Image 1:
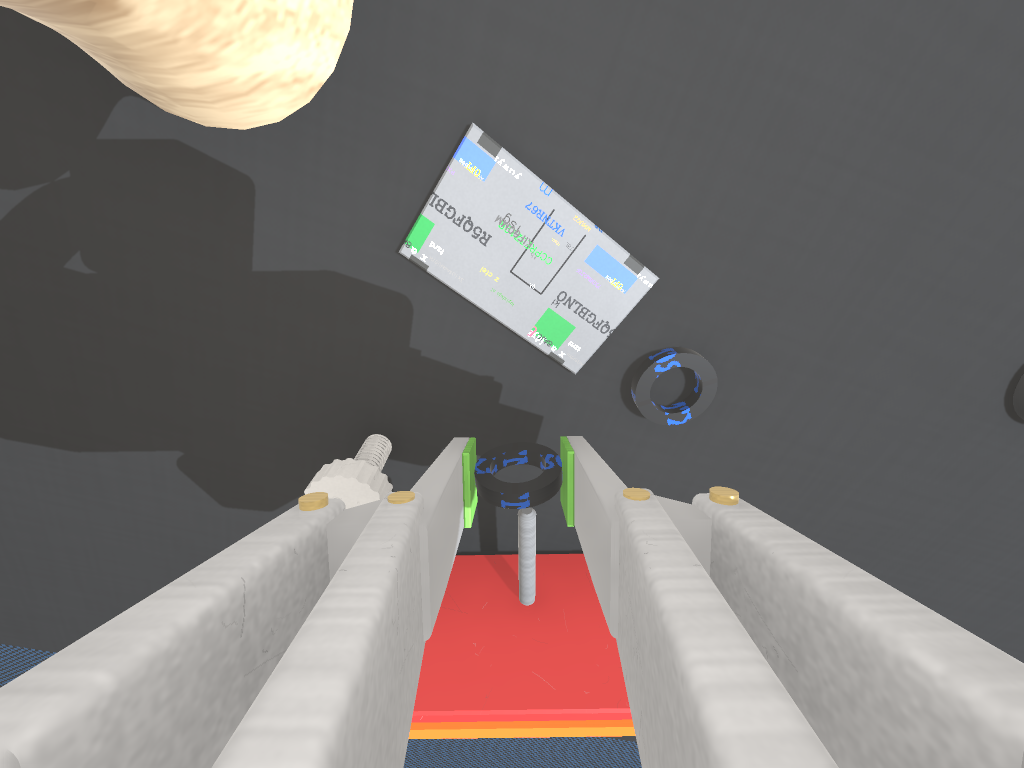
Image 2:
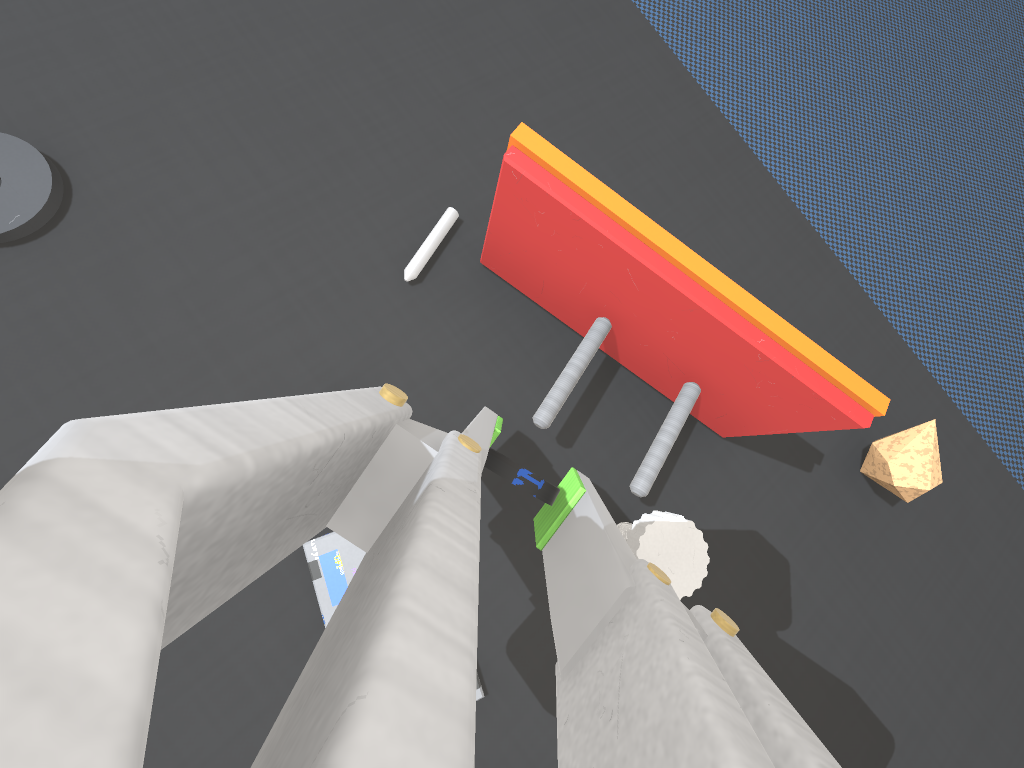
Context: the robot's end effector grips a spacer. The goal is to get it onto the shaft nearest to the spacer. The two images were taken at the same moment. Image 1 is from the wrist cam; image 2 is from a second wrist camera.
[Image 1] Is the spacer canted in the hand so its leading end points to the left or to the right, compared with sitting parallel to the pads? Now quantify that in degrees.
Right, 4 degrees

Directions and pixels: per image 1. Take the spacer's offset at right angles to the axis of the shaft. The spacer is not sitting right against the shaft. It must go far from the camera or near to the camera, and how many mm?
Far from the camera, by 1 mm.

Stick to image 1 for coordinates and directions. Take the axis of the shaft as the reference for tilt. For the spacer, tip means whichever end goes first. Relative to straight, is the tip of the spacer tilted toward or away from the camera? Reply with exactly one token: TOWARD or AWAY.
TOWARD

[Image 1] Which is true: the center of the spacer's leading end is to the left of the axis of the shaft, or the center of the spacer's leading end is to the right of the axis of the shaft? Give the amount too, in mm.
Left, 2 mm

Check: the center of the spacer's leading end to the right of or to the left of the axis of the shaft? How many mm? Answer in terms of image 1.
Left, 2 mm

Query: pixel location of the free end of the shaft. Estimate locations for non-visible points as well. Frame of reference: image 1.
(526, 510)

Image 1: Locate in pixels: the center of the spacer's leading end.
(519, 480)

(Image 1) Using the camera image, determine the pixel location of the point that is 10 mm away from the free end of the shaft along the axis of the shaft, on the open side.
(526, 486)

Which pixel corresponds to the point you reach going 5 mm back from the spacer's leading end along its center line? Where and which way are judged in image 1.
(518, 466)

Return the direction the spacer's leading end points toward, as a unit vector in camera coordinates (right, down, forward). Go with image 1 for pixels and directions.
[0.08, 0.92, 0.38]

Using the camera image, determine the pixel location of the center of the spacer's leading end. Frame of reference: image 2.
(522, 467)

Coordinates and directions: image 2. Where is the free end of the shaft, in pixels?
(538, 426)

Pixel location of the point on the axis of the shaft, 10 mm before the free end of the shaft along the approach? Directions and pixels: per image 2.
(521, 452)

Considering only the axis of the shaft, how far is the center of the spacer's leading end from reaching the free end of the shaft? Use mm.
14 mm

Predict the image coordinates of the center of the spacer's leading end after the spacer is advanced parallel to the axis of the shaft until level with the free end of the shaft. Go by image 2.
(545, 430)

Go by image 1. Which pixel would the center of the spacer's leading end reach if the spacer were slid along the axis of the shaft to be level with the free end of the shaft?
(519, 513)
